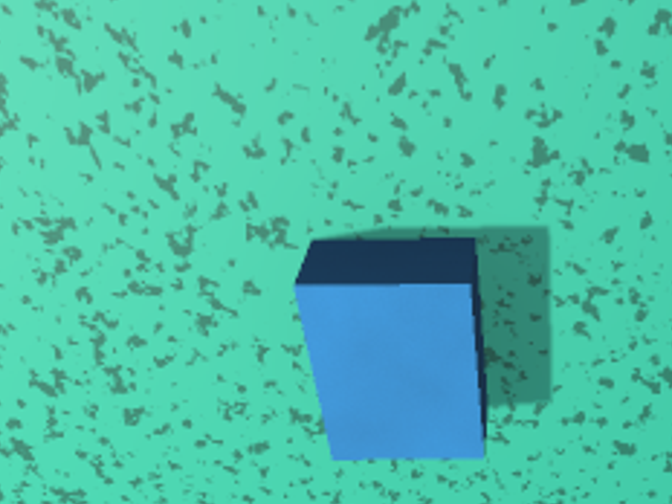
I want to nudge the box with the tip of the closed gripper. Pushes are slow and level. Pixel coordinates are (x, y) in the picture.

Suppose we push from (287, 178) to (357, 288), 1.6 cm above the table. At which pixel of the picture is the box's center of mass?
(401, 353)

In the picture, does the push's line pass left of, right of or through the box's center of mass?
Through it

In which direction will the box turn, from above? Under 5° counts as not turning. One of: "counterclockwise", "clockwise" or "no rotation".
no rotation
